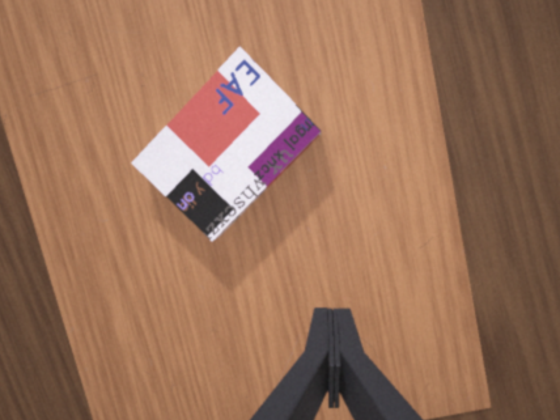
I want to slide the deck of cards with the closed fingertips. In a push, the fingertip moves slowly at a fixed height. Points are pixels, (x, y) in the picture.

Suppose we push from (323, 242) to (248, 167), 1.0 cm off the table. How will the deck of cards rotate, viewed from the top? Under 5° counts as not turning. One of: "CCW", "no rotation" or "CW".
no rotation
